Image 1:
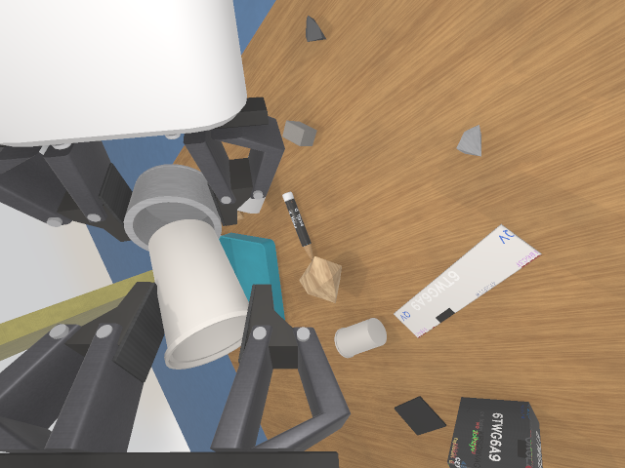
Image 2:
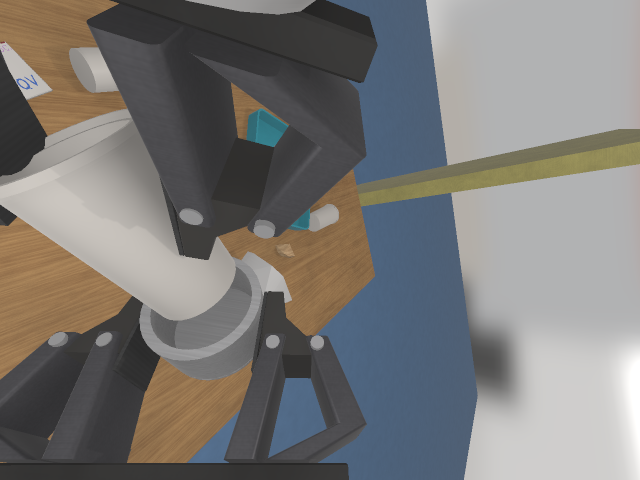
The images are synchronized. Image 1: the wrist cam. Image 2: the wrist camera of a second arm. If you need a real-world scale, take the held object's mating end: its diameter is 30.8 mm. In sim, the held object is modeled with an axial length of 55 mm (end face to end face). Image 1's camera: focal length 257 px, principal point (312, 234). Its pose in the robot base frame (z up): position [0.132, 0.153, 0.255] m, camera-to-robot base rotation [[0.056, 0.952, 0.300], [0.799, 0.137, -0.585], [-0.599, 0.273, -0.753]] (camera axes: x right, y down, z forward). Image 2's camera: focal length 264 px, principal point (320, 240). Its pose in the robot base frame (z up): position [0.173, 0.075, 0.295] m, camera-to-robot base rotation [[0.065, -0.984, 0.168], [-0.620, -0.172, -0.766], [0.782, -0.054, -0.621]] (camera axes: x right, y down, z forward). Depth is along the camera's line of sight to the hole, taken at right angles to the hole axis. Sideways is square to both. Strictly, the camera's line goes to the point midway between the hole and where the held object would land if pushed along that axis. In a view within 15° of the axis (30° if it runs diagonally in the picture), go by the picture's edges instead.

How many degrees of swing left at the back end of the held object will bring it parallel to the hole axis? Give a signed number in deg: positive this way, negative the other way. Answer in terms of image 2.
-9
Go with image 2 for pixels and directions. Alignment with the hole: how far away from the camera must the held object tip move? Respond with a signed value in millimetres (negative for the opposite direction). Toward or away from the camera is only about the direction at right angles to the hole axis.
-5.5
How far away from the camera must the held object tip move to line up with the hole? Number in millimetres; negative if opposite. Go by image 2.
-5.5
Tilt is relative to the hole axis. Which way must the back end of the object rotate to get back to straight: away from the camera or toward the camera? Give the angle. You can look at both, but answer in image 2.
Toward the camera, 13°
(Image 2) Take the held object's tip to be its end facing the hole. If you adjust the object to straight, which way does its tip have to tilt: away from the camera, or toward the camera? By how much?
Away from the camera, 13 degrees
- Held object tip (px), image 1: (184, 241)
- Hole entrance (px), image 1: (176, 229)
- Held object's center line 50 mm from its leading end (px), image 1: (213, 330)
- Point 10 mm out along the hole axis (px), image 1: (174, 244)
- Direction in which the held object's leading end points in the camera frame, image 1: [-0.50, -0.70, 0.51]
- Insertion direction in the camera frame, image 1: [-0.25, -0.73, 0.64]
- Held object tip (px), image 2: (196, 282)
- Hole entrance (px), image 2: (202, 300)
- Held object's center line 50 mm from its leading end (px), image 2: (81, 164)
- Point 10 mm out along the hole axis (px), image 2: (194, 286)
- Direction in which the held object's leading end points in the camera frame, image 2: [0.24, 0.68, 0.69]
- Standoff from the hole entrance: 4.3 mm
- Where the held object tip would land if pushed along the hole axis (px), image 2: (200, 288)
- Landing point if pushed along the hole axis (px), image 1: (184, 235)
